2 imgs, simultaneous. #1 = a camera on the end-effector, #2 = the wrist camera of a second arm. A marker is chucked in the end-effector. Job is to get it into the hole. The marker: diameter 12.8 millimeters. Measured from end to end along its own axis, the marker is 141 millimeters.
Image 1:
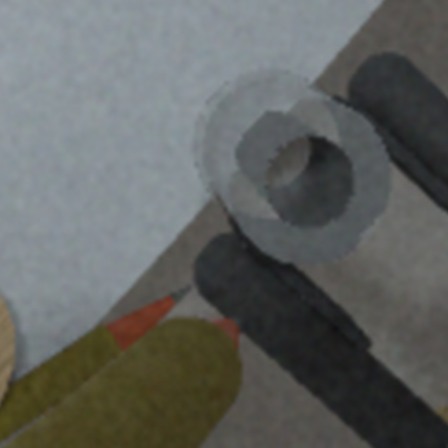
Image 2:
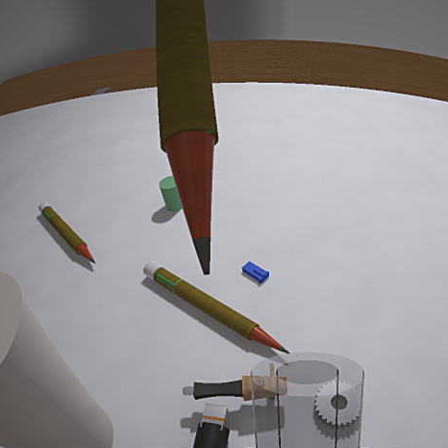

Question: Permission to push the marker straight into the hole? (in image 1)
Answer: Not yet. Swing the marker's tail end 17° right, pivoting on its leading end. Shift the marker 12.5 mm right and 15.7 mm up in the image. Then push it straight in.
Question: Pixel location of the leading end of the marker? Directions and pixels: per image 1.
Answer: (235,321)
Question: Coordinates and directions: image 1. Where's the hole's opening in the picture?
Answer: (310,182)
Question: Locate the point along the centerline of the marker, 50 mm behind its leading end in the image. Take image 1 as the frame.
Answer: (142,417)
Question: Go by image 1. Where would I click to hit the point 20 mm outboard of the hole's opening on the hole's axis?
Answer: (333,202)
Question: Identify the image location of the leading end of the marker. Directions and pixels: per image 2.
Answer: (206,274)
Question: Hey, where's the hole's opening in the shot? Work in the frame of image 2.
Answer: (307,371)
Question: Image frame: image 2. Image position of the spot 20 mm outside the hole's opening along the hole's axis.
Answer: (306,277)
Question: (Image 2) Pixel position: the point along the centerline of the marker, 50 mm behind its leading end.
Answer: (183,69)
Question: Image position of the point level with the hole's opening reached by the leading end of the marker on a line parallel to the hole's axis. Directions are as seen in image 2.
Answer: (214,371)
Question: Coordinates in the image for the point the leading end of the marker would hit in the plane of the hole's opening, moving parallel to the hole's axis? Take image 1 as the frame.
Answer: (221,289)
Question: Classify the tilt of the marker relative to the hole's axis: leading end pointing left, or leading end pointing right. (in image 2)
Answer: right
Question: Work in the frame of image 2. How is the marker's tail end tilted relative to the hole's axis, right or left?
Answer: left
